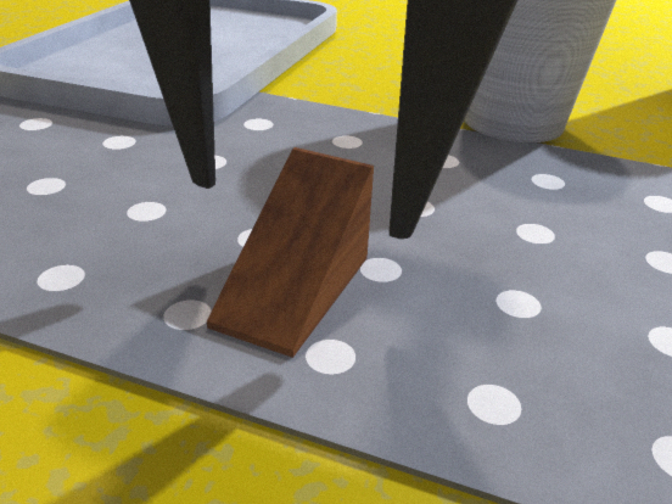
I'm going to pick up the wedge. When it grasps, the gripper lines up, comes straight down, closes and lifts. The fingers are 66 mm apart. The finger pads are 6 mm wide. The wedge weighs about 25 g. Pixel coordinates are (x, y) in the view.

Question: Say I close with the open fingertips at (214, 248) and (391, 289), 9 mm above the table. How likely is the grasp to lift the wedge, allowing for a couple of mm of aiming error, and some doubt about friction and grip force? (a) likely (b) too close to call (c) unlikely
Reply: a
